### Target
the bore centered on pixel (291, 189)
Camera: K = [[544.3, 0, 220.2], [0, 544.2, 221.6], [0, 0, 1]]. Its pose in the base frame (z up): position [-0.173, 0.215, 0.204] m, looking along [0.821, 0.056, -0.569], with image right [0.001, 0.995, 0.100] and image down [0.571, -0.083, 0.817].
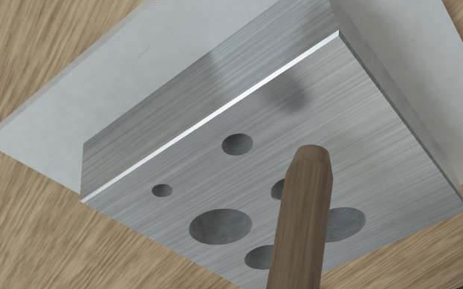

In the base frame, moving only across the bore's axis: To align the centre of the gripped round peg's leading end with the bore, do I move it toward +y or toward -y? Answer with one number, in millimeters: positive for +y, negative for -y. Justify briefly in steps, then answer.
Move to the right ≈ -7.9 mm, along [-0.26, 0.96, 0.00]
Move away from the viewer ≈ 25.8 mm, along [0.96, 0.26, 0.00]
y: -7.9 × 0.96 + 25.8 × 0.26 = -0.9 mm
=> -0.9
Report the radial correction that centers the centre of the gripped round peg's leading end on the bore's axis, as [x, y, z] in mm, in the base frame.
[27.0, -0.8, 0.0]
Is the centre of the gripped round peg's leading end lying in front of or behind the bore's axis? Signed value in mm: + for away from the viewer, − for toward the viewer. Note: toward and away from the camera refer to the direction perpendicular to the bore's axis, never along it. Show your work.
Tip at (312, 153), bore at (291, 189)
Gap along the axis ≈ 9.8 mm
Pushed straight in, it lands at (305, 126)
Its miss has a component of 58.0 px toward the viewer
Scale that way ≈ 2.25 px/mm
Offset = 58.0 / 2.25 = 25.8 mm
=> -25.8
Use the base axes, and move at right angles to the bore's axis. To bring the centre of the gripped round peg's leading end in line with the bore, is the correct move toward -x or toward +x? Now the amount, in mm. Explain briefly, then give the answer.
Move to the right ≈ -7.9 mm, along [-0.26, 0.96, 0.00]
Move away from the viewer ≈ 25.8 mm, along [0.96, 0.26, 0.00]
x: -7.9 × -0.26 + 25.8 × 0.96 = 26.8 mm
=> 26.8 mm +x
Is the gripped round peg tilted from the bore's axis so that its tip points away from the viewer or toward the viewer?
Toward
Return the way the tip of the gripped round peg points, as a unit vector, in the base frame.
[-0.17, 0.29, -0.94]
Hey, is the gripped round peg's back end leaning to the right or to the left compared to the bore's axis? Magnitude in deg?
19 degrees left
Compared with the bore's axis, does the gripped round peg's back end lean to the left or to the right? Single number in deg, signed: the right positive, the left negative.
-19
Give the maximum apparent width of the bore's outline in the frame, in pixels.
41
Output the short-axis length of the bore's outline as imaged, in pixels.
24
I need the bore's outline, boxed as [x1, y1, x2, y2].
[271, 176, 311, 202]
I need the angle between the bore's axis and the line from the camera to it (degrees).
53
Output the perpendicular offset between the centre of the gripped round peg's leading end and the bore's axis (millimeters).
27.0
